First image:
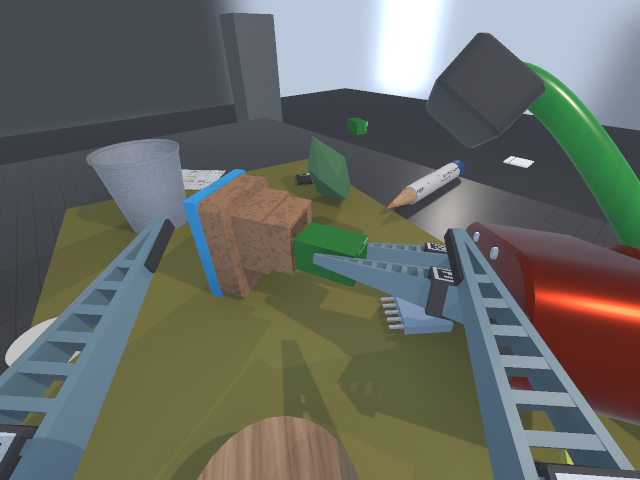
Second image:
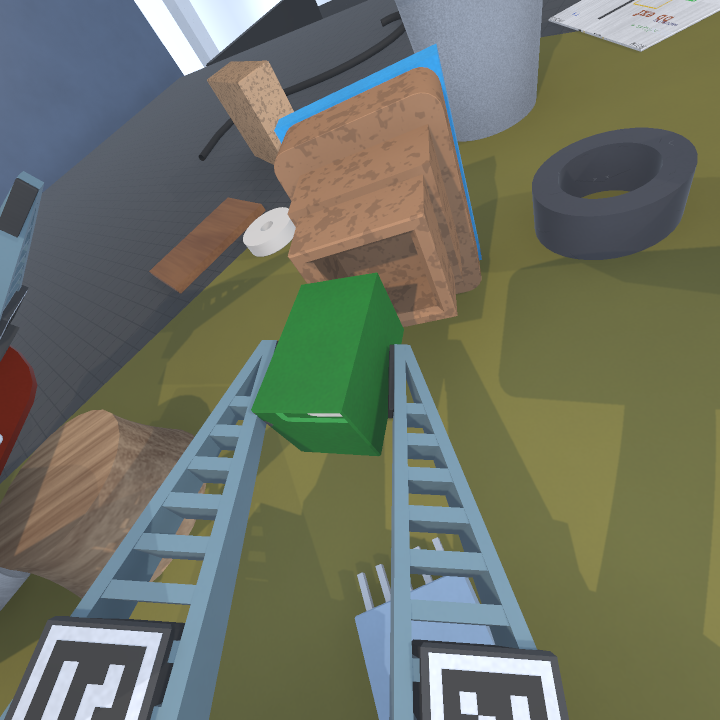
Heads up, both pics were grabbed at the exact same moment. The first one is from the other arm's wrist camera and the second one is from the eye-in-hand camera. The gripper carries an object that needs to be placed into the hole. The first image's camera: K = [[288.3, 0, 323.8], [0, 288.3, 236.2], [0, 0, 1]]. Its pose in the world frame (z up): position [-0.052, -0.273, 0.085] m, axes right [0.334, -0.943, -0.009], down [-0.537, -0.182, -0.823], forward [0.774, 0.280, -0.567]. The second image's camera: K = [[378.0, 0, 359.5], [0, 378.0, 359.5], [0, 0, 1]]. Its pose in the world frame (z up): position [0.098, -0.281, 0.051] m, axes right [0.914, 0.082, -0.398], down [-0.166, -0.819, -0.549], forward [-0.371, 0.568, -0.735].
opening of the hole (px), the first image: (302, 236)
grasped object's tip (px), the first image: (303, 245)
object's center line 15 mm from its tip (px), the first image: (327, 251)
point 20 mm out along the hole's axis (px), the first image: (335, 243)
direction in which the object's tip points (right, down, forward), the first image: [-0.89, -0.23, 0.39]
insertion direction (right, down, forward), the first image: [-0.94, -0.18, 0.28]
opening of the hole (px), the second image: (377, 289)
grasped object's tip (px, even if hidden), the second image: (354, 306)
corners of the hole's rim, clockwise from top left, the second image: (312, 266), (409, 237), (437, 310), (353, 328)
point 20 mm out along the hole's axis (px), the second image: (372, 356)
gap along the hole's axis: 3.0 mm
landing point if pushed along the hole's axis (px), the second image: (355, 297)
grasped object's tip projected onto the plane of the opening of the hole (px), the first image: (298, 244)
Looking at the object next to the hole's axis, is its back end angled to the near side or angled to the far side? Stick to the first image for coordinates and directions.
near side
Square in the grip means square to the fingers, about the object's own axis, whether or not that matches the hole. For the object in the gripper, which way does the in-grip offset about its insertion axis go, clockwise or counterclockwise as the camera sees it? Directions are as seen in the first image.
counterclockwise
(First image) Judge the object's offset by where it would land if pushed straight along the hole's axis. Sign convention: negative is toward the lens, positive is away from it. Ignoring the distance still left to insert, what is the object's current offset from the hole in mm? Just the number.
-4.3
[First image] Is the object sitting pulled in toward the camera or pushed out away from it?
Pulled in toward the camera, 4.3 mm.
